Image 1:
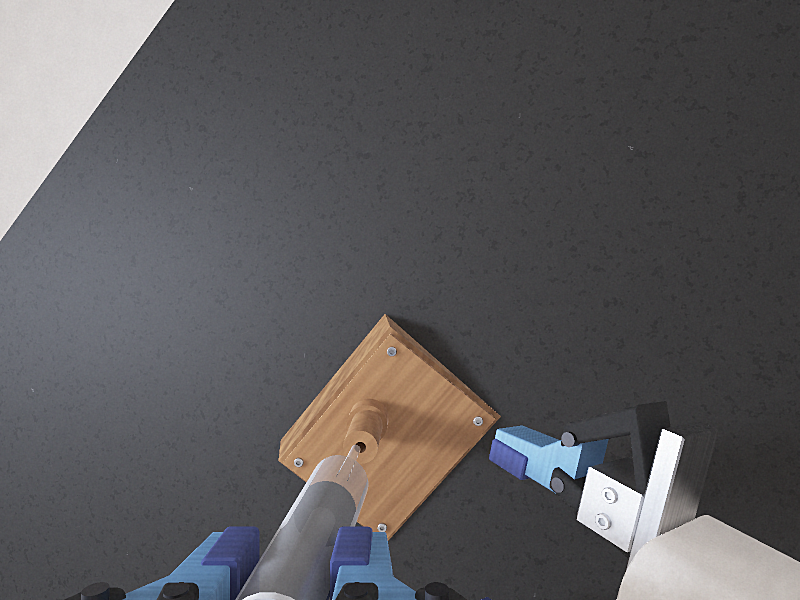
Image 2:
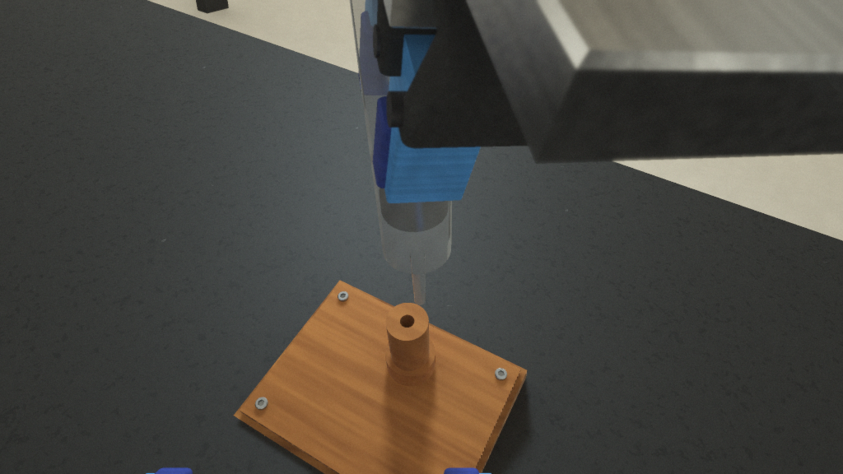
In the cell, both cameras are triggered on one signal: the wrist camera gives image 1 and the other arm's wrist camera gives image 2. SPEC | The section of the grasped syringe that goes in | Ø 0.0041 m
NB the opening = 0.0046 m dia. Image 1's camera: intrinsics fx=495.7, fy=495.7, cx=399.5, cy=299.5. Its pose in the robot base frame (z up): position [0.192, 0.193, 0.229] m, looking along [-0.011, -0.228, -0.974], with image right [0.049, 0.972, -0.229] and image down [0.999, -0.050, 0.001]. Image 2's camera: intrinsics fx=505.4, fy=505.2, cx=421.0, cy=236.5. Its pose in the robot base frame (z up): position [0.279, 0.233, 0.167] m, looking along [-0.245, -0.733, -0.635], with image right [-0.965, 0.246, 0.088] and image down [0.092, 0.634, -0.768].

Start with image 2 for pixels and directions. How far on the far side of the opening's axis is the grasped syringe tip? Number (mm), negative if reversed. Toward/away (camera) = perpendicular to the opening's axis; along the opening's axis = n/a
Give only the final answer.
+1
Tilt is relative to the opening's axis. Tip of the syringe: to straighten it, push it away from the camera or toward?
Away
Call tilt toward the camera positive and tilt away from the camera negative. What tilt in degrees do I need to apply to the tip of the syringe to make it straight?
-4°
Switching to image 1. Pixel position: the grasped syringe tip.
[356, 448]
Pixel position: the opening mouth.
[360, 447]
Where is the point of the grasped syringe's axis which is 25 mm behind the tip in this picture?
[339, 483]
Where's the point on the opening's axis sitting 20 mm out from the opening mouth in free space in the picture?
[352, 472]
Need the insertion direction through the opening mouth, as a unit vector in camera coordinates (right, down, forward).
[0.05, -0.15, 0.99]
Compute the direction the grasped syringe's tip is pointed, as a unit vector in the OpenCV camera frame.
[0.12, -0.14, 0.98]
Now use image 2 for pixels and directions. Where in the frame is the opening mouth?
[407, 321]
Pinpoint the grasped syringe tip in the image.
[420, 300]
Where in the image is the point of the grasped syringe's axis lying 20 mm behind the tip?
[417, 257]
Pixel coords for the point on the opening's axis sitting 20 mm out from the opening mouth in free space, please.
[403, 286]
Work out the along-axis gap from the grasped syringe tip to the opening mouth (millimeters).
11 mm
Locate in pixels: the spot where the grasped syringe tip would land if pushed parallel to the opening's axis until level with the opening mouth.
[420, 318]
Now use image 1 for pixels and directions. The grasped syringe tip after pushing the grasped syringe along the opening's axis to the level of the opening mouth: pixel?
[360, 436]
